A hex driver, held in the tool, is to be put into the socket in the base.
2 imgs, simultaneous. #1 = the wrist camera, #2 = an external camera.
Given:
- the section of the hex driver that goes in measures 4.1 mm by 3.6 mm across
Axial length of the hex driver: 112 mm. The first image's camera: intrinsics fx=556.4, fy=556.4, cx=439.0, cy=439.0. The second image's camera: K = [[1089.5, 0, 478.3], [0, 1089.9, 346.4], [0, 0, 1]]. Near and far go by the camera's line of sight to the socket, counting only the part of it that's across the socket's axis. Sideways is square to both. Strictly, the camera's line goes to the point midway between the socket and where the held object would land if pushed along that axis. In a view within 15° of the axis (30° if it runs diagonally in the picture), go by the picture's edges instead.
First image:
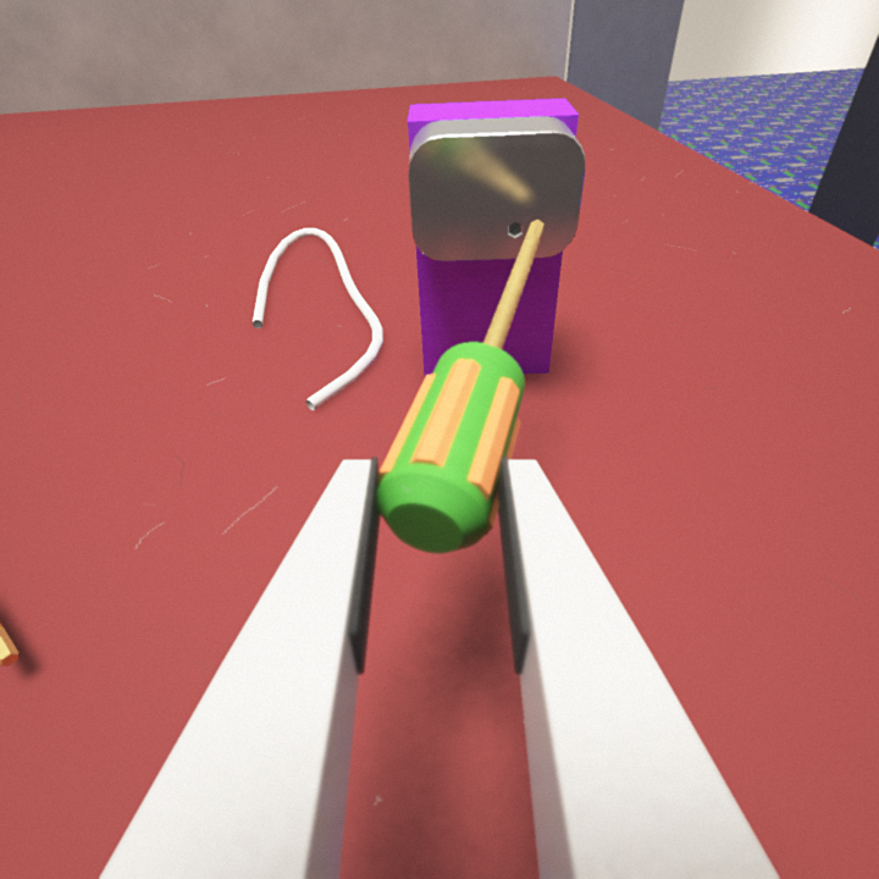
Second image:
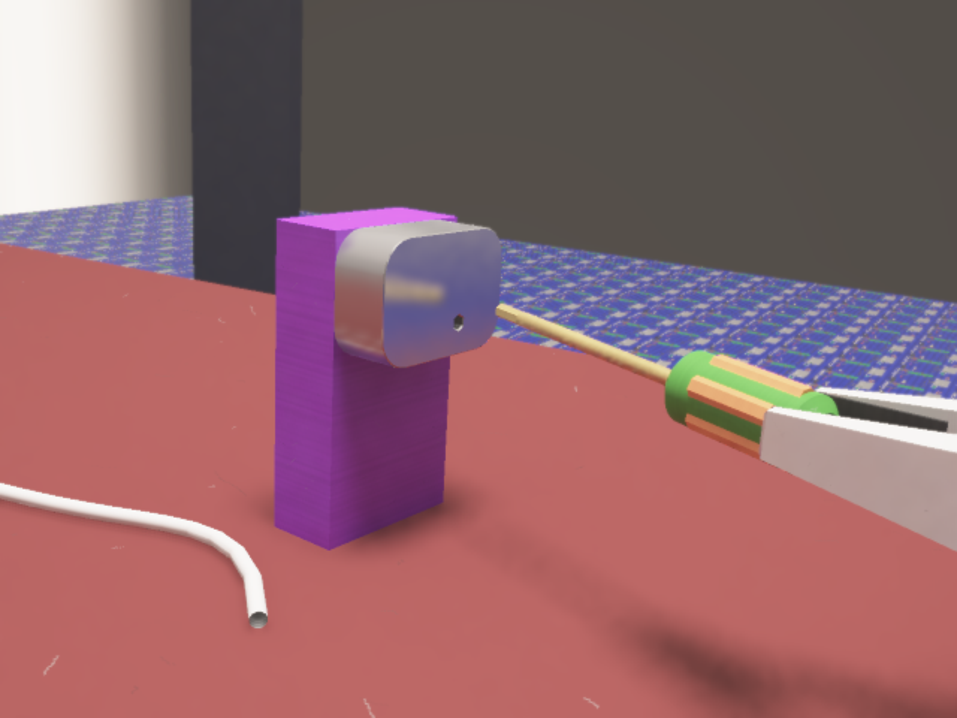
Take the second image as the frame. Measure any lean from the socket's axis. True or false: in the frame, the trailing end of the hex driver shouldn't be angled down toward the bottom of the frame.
True
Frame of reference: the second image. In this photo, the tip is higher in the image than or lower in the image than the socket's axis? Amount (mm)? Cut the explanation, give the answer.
Higher, 6.1 mm
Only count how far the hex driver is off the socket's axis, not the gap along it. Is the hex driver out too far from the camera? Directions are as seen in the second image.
Yes
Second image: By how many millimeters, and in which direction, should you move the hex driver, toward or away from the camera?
3.4 mm toward the camera
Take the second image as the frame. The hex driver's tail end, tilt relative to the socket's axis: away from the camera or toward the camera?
Toward
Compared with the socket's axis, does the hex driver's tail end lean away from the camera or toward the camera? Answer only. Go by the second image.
Toward
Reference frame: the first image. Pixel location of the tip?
x=537, y=226
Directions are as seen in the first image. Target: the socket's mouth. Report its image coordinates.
x=515, y=229
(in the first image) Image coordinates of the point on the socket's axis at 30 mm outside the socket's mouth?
x=526, y=271
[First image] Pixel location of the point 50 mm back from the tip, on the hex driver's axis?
x=504, y=315
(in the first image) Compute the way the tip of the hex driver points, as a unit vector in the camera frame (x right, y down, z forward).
[0.27, -0.67, 0.69]
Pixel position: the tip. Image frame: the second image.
x=500, y=310
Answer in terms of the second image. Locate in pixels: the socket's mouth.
x=458, y=322
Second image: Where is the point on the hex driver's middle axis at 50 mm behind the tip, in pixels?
x=619, y=358
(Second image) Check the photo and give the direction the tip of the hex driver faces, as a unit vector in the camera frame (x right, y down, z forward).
[-0.58, -0.27, 0.77]
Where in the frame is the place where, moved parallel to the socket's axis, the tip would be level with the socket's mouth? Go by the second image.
x=470, y=303
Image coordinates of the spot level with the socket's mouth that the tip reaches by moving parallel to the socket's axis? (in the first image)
x=532, y=212
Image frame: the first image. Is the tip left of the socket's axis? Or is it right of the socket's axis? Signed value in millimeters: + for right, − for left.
6.4
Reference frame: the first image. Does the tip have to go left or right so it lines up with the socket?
Left
